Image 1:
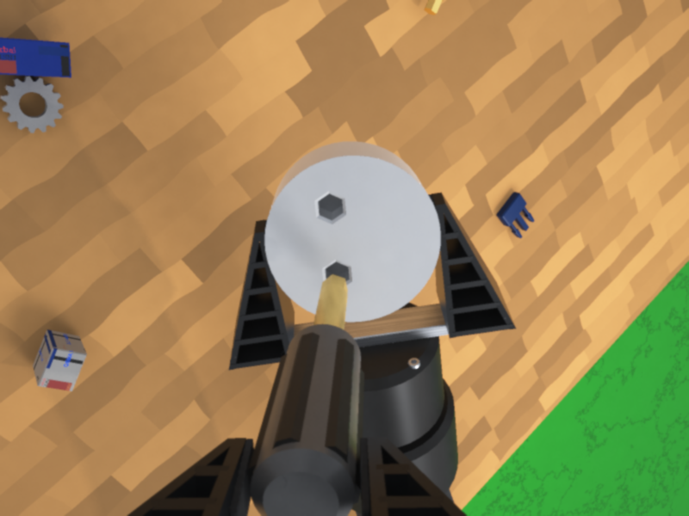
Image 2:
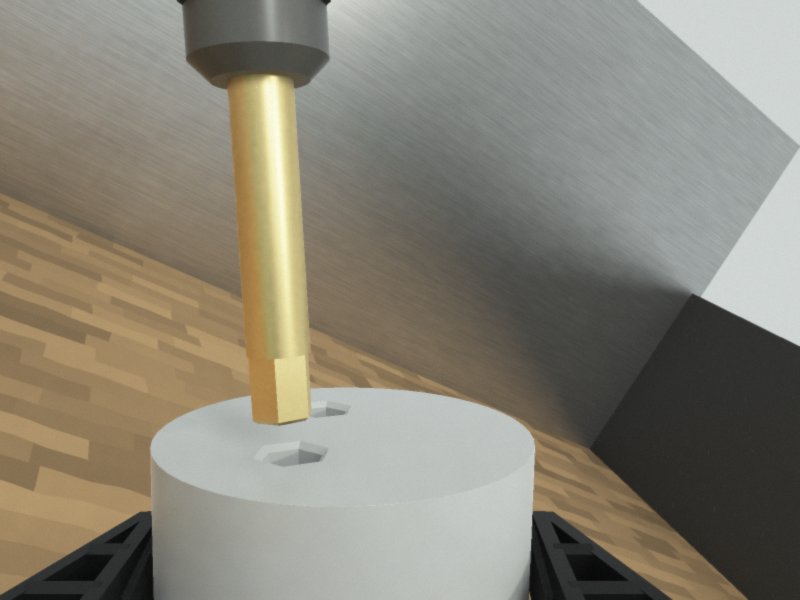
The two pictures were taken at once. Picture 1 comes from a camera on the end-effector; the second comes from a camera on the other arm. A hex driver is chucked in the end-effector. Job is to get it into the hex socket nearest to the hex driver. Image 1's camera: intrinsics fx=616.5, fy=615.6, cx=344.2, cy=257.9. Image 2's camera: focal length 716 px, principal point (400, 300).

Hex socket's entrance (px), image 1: (337, 275)
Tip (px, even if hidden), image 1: (335, 285)
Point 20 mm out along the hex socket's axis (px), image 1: (338, 297)
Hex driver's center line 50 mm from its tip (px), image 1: (324, 351)
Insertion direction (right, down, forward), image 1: [-0.03, -0.35, 0.94]
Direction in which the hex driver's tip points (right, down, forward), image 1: [0.04, -0.33, 0.94]
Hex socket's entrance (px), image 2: (291, 453)
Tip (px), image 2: (283, 418)
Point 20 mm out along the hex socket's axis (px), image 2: (291, 326)
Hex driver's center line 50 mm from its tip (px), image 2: (260, 83)
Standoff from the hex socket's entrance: 5.9 mm
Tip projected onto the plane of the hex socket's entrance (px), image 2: (283, 456)
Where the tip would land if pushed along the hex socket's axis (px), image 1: (334, 279)
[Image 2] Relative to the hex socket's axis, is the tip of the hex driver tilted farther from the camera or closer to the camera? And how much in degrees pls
Closer, 2°
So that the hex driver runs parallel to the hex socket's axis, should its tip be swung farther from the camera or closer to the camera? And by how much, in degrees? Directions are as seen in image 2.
Farther, 2°
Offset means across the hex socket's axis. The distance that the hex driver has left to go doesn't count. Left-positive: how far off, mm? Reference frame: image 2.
1.4 mm
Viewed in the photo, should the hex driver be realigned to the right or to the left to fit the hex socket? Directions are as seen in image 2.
Right
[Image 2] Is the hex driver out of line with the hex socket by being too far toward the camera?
Yes
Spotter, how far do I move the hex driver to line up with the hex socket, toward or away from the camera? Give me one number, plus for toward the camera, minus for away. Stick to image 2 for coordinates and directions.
-1.4 mm
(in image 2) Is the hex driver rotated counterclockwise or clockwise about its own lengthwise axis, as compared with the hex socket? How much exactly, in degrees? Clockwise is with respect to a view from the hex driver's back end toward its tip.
Counterclockwise, 6°
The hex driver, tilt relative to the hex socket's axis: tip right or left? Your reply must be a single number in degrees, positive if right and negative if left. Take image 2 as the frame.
+4
